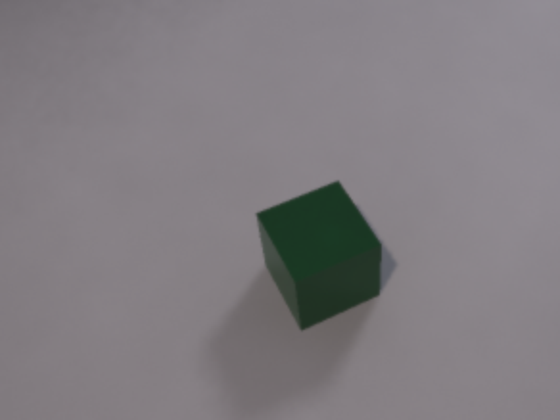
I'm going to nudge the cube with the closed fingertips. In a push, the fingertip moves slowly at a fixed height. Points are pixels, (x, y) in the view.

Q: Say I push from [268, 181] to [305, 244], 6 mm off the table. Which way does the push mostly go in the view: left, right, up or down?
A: down

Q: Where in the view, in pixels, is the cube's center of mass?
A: [319, 255]

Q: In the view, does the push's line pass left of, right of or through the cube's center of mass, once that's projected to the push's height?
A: Through it

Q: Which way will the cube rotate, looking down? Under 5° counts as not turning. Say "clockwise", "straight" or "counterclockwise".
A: straight
